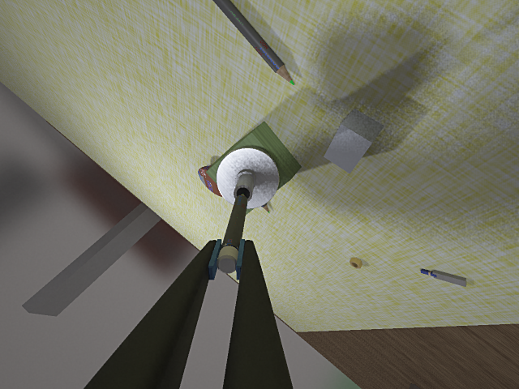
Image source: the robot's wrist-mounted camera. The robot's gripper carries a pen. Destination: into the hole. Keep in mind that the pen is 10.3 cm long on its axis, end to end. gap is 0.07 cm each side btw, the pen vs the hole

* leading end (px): (242, 194)
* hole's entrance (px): (243, 193)
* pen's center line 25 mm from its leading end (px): (240, 205)
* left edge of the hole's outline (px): (236, 192)
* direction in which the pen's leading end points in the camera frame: [0.01, -0.29, 0.96]

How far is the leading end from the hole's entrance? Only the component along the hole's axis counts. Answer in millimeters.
Can't tell exactly at this size: about 0 to 15 mm. A closer look would help.
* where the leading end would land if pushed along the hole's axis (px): (243, 193)
